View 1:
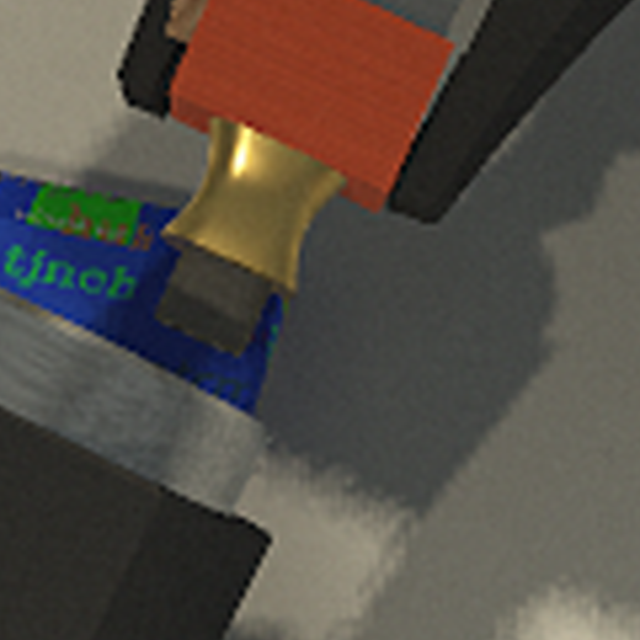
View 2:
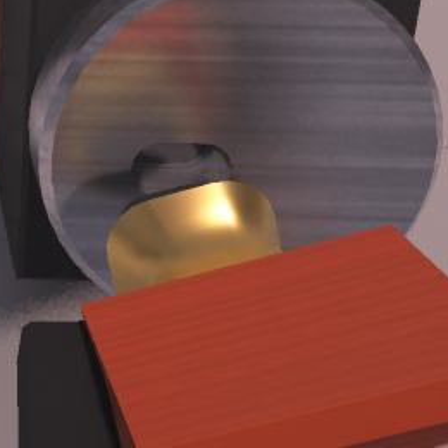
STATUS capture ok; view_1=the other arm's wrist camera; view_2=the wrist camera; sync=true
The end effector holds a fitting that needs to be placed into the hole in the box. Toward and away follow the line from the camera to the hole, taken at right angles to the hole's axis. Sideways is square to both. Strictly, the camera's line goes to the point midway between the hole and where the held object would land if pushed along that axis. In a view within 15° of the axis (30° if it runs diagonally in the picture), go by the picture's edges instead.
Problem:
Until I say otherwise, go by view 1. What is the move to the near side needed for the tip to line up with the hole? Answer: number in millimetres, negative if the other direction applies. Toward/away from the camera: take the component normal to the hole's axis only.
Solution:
2.3

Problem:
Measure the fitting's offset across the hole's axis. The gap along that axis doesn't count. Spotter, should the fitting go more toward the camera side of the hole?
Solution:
Yes

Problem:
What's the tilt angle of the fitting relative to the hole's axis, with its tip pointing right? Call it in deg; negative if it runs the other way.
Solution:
3

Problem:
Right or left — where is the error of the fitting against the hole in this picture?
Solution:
Right

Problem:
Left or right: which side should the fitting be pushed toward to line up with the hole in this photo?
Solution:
left

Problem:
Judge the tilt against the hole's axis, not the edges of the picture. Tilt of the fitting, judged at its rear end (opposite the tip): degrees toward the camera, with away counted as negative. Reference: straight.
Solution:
-2°

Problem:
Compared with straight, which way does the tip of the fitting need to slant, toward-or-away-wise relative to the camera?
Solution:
Away from the camera

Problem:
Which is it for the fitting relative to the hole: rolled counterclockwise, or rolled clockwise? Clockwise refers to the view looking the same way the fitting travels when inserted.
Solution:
counterclockwise

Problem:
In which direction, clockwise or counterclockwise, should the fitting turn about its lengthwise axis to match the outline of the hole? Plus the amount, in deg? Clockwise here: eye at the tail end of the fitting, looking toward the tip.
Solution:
17° clockwise

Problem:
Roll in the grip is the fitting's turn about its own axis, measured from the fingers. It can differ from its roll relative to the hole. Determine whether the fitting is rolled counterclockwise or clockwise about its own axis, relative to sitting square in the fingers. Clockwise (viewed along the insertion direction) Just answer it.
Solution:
counterclockwise
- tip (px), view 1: (197, 337)
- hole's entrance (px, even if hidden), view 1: (148, 366)
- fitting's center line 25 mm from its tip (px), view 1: (266, 180)
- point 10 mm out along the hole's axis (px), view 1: (179, 304)
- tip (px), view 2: (167, 214)
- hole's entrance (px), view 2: (181, 169)
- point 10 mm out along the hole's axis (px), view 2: (201, 201)
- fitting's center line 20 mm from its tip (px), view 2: (219, 295)
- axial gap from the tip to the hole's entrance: 7.0 mm
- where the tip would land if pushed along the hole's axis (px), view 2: (155, 192)
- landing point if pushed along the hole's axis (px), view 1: (176, 380)

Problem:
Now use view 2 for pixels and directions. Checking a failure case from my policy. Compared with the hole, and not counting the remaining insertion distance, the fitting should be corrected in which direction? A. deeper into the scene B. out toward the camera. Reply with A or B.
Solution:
B
